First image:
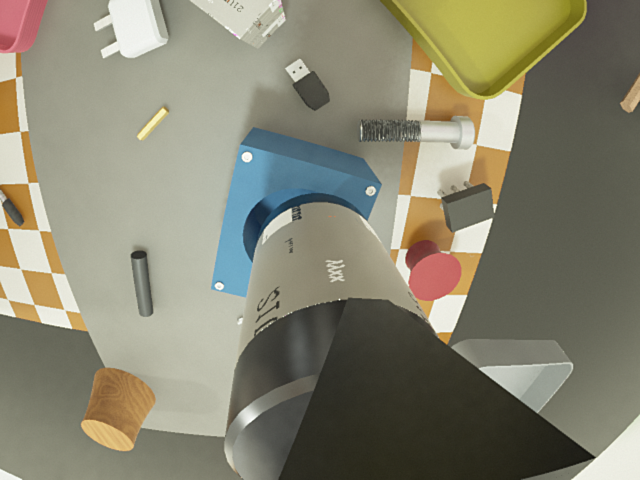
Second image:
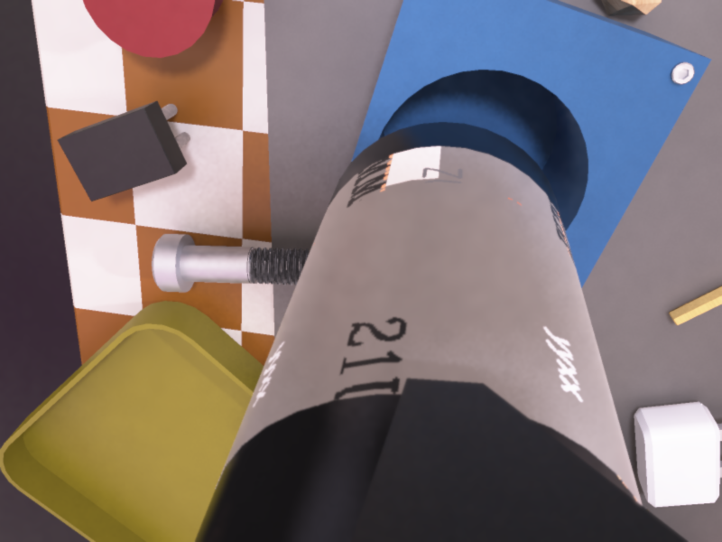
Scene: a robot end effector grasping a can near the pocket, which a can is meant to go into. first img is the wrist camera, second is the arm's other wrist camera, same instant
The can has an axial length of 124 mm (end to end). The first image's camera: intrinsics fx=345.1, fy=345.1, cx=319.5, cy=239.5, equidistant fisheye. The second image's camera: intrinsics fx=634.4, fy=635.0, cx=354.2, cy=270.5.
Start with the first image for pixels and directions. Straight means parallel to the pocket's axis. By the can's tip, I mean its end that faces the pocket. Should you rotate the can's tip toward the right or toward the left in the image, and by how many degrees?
Toward the right, 2°
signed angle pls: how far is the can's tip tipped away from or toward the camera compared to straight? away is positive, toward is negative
+5°
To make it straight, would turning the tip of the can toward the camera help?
Yes
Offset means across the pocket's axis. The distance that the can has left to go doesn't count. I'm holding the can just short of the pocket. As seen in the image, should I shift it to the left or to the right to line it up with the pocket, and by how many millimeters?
To the left, 11 mm
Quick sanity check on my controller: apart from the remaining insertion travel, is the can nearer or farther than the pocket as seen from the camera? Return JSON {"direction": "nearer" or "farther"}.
{"direction": "nearer"}
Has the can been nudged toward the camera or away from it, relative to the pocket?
Toward it
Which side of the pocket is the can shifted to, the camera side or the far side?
The camera side, 6 mm.
